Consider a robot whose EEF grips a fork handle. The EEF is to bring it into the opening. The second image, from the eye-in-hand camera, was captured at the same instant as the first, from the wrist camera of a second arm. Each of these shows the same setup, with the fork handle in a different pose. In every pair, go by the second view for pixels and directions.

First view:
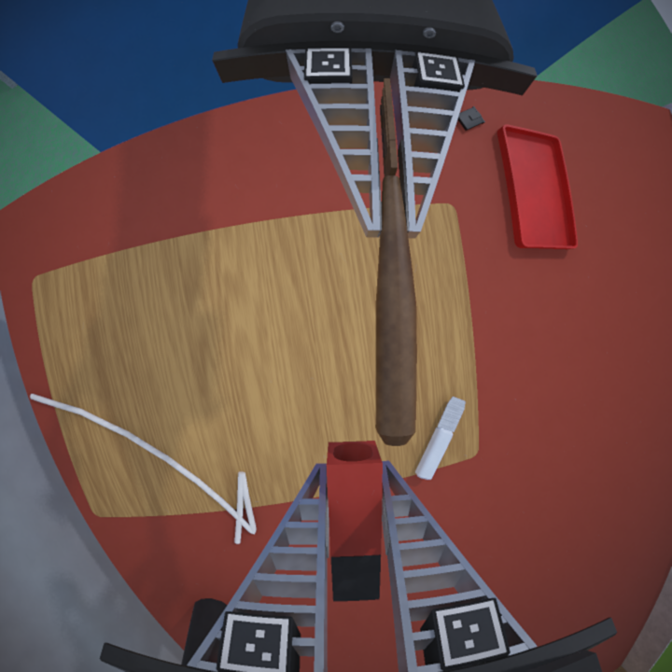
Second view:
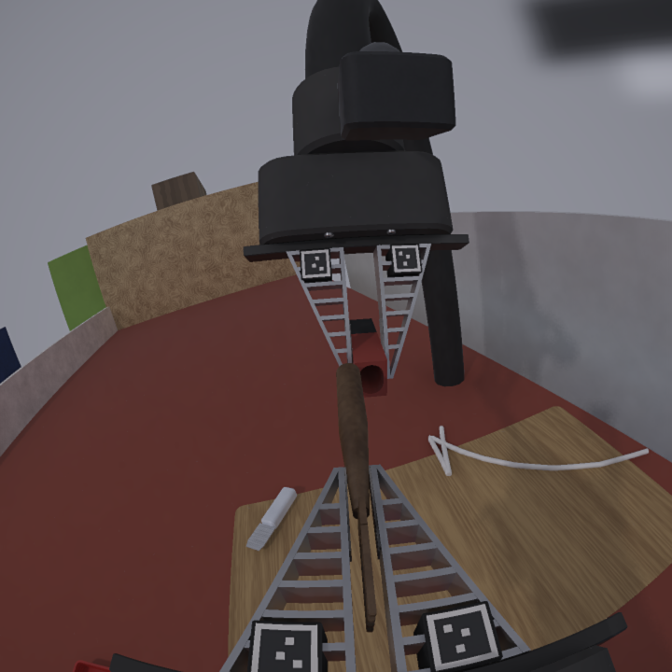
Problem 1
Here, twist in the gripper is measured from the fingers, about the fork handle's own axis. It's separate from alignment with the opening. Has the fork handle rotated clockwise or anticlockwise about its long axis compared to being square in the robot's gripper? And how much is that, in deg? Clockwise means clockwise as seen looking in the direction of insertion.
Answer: Clockwise, 1°
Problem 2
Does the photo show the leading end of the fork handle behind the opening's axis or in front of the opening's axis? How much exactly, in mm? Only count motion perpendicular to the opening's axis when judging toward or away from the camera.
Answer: In front, 11 mm
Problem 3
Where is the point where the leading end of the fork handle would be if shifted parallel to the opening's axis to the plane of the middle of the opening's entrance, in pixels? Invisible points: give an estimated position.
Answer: [346, 367]

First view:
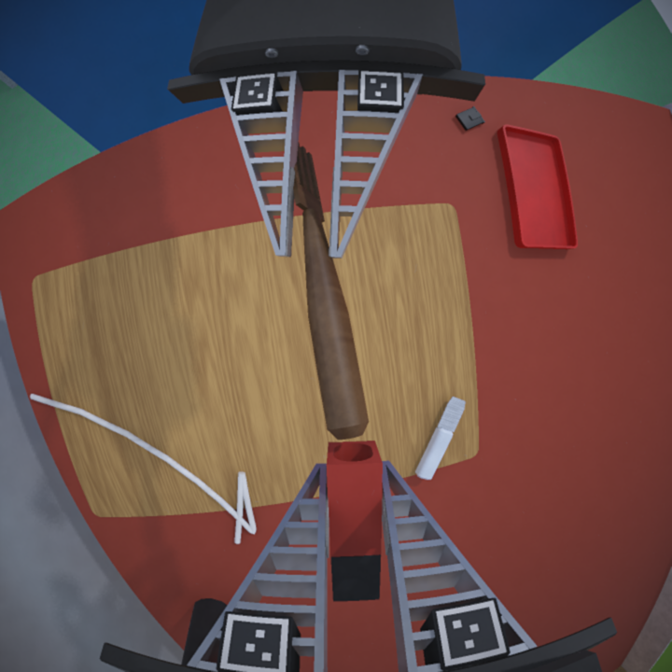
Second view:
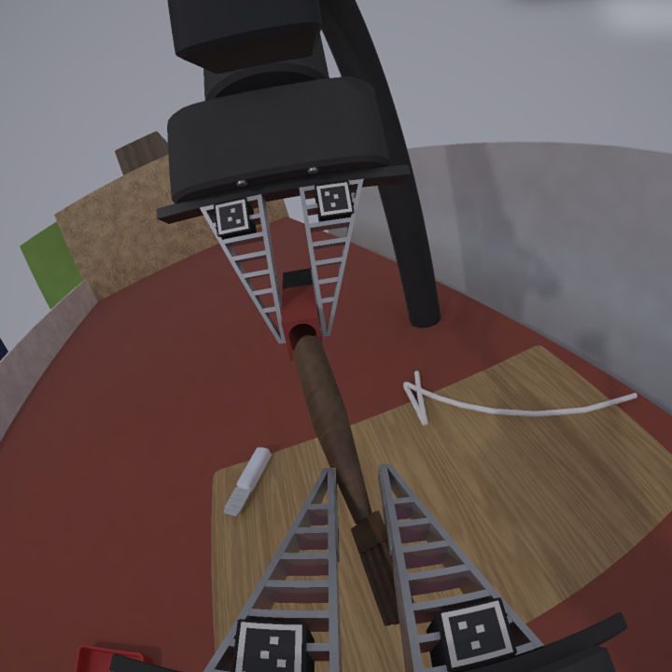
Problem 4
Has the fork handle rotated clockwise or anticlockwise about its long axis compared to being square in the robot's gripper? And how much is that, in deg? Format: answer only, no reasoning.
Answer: Clockwise, 25°
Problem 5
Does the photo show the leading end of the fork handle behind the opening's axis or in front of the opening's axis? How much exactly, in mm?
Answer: In front, 2 mm
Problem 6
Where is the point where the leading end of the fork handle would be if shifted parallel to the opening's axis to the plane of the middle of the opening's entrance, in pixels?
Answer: [304, 335]

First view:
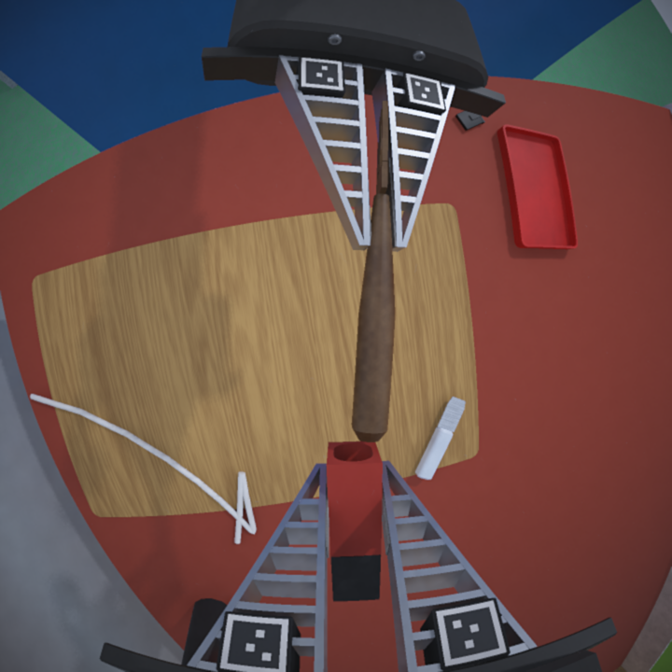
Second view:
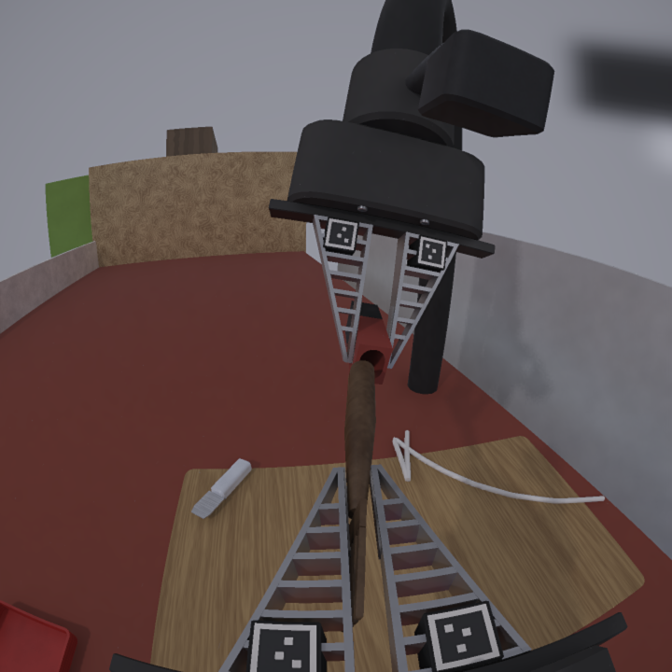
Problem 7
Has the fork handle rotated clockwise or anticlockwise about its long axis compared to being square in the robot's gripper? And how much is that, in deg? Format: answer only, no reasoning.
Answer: Clockwise, 13°
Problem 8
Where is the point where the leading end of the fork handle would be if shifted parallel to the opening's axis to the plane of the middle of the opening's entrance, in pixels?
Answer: [360, 365]
